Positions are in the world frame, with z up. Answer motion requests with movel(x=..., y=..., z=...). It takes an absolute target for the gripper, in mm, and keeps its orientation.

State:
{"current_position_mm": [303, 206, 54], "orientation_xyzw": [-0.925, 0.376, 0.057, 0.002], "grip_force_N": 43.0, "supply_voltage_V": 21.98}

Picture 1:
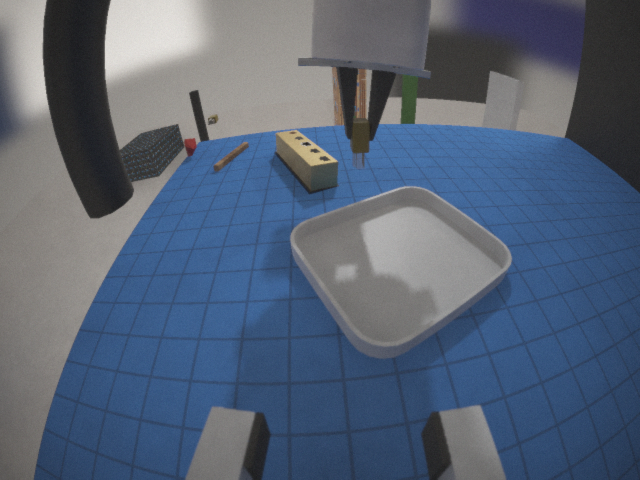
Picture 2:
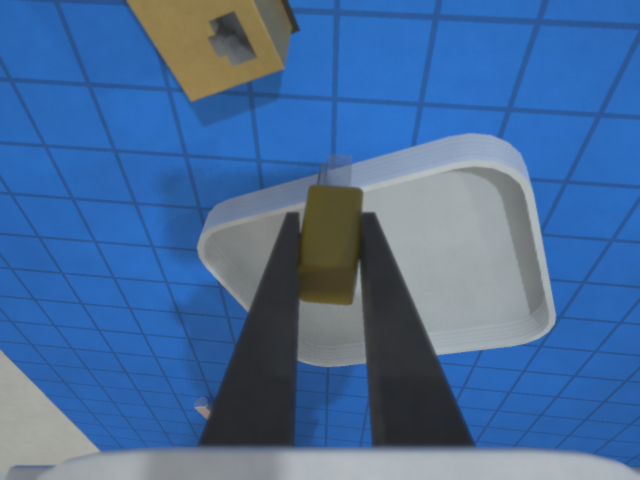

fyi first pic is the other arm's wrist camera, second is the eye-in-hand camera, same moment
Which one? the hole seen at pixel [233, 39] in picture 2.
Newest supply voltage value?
21.98 V
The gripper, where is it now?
[303, 206, 54]
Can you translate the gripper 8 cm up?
movel(x=303, y=206, z=134)
